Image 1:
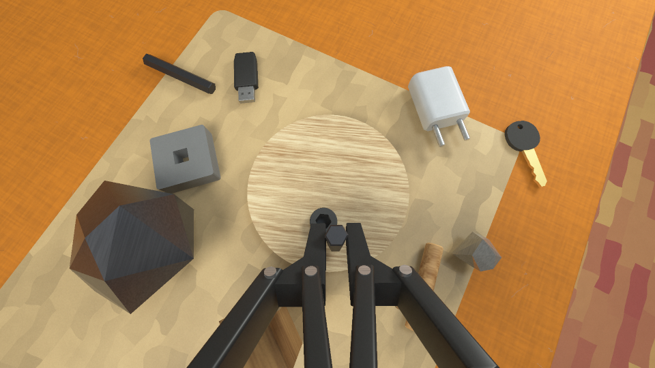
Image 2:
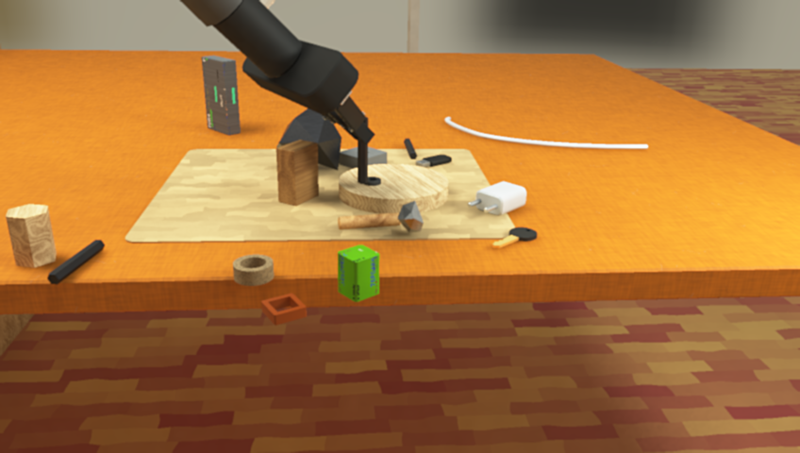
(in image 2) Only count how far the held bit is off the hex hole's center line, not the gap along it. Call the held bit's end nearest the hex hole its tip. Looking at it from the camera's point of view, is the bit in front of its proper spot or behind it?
front

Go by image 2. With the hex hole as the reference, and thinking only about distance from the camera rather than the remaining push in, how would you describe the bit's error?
Closer to the camera than the target

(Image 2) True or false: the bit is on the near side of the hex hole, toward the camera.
True

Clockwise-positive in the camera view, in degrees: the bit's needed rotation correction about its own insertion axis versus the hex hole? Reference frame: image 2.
7.0°

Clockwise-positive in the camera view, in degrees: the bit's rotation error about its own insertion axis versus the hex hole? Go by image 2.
-7.0°

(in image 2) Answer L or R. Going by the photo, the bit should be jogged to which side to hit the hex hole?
R
